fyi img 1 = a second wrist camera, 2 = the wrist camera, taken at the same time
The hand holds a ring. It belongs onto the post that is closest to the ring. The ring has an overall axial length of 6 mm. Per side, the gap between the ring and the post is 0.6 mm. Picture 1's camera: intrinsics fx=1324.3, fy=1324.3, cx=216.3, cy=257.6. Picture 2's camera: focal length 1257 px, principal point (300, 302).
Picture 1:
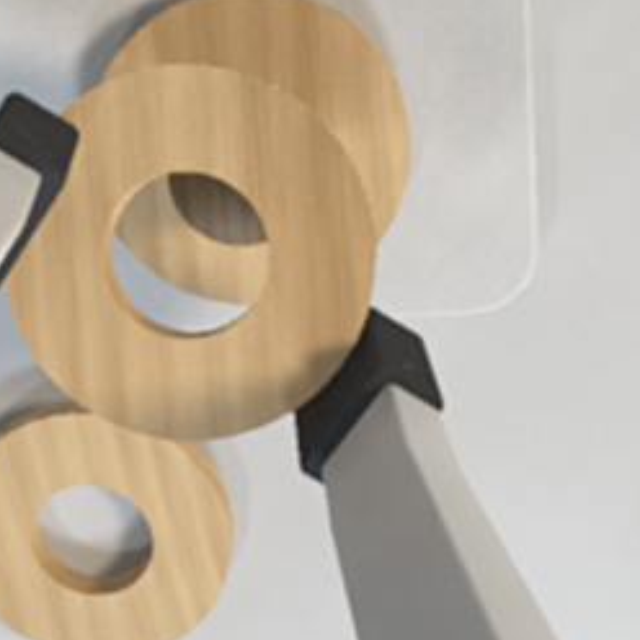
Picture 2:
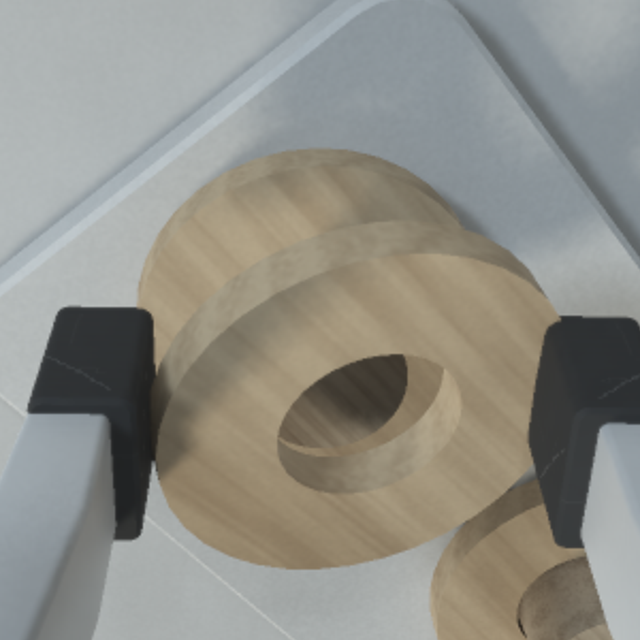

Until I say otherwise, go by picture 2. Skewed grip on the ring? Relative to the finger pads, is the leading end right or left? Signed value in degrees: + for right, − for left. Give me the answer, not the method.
-15
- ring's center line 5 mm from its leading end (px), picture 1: (186, 255)
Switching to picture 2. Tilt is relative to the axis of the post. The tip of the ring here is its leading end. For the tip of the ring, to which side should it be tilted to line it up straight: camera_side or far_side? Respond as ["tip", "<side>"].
["tip", "far_side"]
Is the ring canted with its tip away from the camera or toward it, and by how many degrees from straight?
Tip toward the camera, 11°
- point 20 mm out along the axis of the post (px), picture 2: (357, 491)
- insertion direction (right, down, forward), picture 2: [-0.13, -0.51, 0.85]
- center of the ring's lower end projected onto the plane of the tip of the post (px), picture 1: (203, 221)
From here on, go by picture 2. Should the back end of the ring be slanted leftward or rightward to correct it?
It should be slanted leftward.
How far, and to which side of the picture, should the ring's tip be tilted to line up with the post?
5° to the right
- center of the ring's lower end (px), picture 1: (192, 250)
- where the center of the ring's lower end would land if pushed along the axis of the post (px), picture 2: (337, 329)
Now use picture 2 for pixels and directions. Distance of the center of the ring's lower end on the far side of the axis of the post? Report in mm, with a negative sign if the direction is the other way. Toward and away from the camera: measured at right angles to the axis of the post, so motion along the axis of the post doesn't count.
-7.4
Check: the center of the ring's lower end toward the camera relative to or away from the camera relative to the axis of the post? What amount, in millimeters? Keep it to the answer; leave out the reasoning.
toward, 7.4 mm
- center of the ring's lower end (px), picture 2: (355, 390)
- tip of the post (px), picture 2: (329, 384)
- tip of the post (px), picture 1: (239, 177)
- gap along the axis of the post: 12.6 mm
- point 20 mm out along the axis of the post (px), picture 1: (225, 220)
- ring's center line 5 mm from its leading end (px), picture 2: (368, 422)
